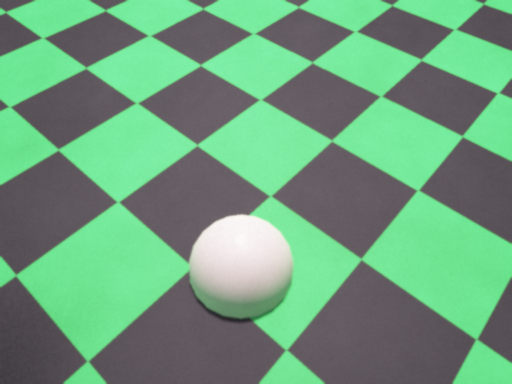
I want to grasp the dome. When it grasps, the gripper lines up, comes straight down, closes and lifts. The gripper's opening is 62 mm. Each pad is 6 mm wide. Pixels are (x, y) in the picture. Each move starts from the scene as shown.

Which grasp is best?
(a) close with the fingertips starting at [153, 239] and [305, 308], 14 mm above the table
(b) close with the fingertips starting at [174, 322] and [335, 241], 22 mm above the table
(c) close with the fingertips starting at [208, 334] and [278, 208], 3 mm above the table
(c)
